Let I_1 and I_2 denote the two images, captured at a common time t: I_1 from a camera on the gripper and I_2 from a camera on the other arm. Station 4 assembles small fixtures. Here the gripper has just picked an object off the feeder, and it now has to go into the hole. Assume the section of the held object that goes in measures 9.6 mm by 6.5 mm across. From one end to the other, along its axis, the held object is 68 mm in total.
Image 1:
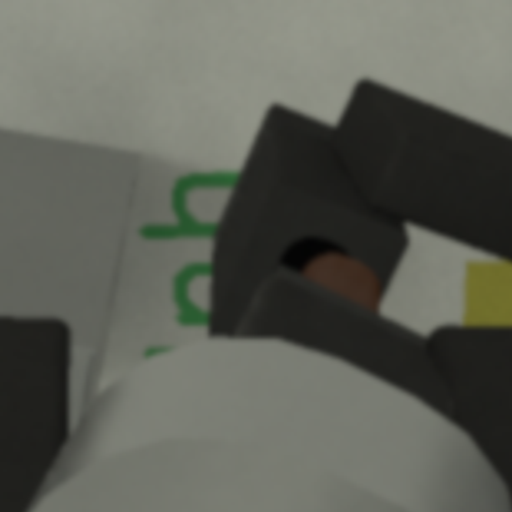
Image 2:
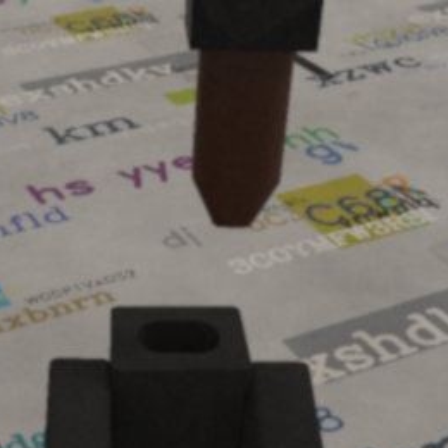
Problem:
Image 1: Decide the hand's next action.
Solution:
Tilt the object's rear end 6° right and 3° away from the camera, pivoting on its tip. Twist it 3° counterclockwise, as seen from its rear end. Move the object 2.1 mm left and 4.6 mm away from the camera. Then guide it straight in.
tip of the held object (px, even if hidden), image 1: (332, 295)
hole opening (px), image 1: (307, 289)
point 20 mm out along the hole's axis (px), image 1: (315, 372)
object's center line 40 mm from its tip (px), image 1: (287, 483)
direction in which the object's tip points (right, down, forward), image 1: [0.20, -0.33, 0.92]
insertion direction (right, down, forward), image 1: [0.09, -0.38, 0.92]
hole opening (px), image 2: (178, 336)
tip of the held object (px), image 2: (231, 222)
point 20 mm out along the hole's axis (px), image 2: (190, 184)
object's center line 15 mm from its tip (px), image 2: (243, 84)
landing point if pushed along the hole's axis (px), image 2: (219, 334)
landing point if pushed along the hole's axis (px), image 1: (325, 237)
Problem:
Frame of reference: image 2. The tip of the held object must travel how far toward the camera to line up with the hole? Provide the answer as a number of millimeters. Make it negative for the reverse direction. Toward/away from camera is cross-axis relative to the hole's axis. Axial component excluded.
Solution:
1.2
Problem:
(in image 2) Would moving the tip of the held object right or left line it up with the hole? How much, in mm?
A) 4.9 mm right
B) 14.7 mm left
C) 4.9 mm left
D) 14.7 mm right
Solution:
C
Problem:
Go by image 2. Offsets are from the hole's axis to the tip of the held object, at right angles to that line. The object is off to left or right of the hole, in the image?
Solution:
Right
